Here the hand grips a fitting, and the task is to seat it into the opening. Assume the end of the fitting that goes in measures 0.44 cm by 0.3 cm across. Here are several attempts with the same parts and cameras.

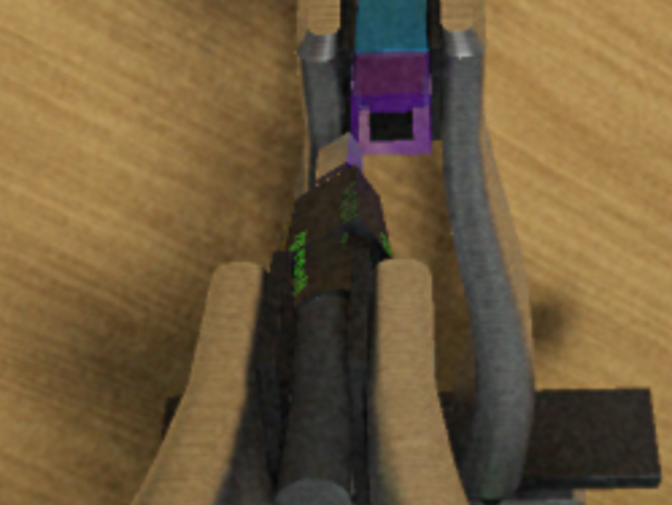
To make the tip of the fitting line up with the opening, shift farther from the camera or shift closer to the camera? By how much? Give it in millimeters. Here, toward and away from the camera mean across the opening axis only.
2.9 mm closer

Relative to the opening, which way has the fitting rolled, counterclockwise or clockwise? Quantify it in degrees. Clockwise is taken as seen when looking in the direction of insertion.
32° counterclockwise
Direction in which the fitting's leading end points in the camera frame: [0.01, -0.62, 0.79]

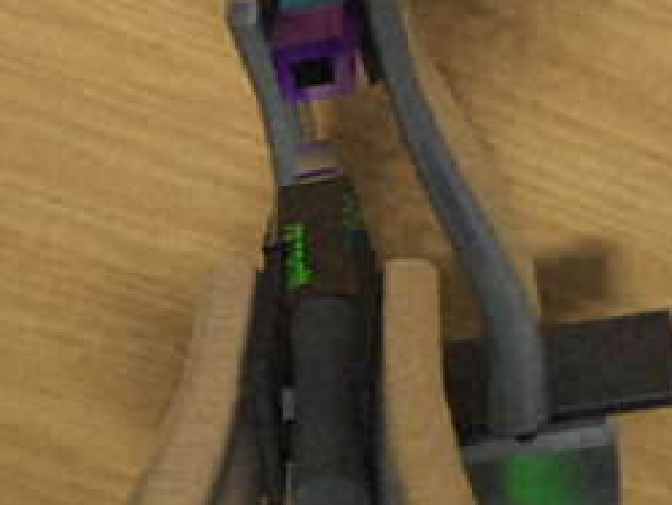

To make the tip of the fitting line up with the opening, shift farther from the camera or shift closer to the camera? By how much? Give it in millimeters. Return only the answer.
3.2 mm closer

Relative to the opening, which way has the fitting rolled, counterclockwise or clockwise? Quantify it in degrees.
1° clockwise
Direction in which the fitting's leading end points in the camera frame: [-0.06, -0.61, 0.79]

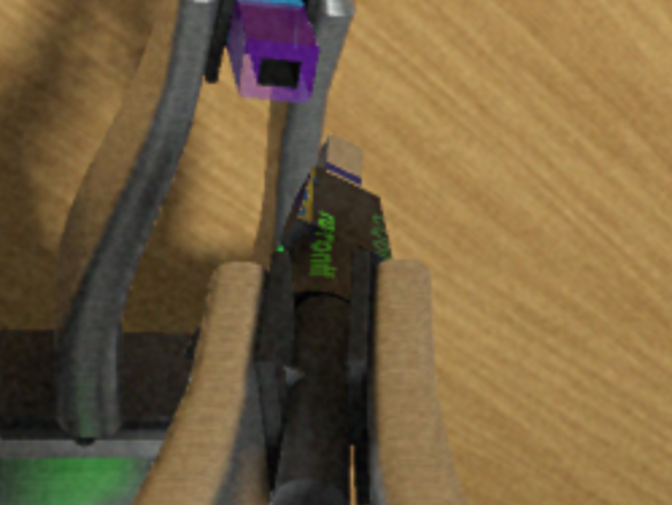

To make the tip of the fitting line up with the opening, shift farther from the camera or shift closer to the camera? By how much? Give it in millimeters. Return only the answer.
4.1 mm closer

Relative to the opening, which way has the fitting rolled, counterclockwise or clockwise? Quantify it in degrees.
17° clockwise
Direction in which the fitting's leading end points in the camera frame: [0.01, -0.62, 0.79]

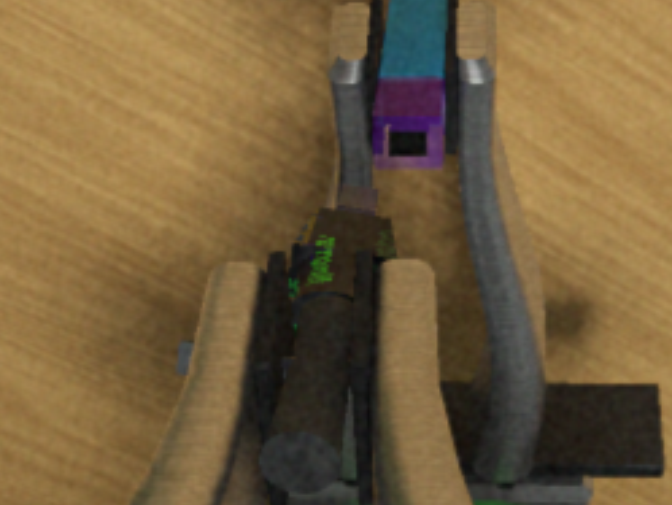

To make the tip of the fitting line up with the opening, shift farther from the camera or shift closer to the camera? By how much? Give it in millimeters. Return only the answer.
1.6 mm farther

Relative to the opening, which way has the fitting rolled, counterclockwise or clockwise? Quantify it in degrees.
10° clockwise
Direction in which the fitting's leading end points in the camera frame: [0.06, -0.47, 0.88]

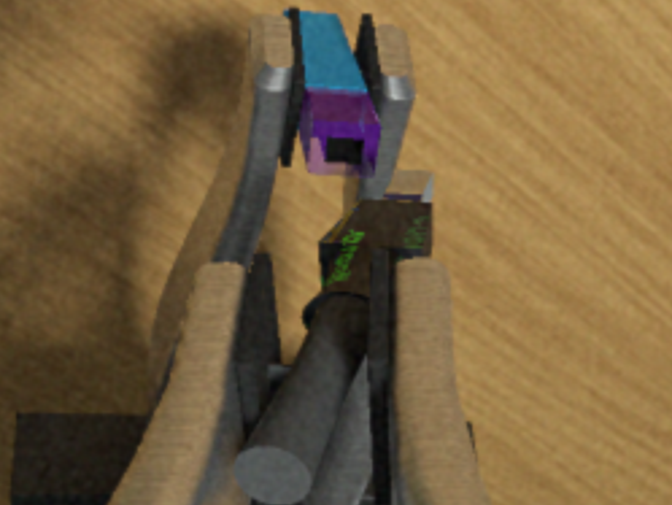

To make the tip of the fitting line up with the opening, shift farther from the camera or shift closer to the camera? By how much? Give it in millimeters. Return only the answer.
3.6 mm farther

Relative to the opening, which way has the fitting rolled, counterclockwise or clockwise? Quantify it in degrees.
10° counterclockwise
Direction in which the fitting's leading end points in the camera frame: [0.21, -0.52, 0.83]

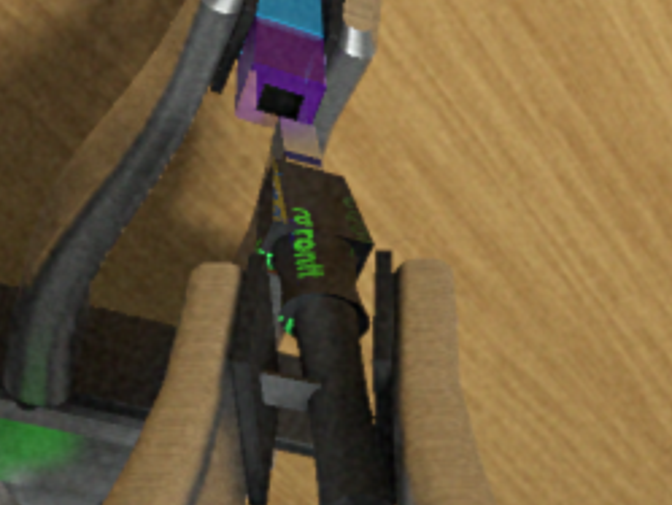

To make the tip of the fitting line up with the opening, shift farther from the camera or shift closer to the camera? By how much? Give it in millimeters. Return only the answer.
0.3 mm farther

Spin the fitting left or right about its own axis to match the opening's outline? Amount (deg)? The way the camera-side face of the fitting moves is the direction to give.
0°
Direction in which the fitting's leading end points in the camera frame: [-0.14, -0.67, 0.73]
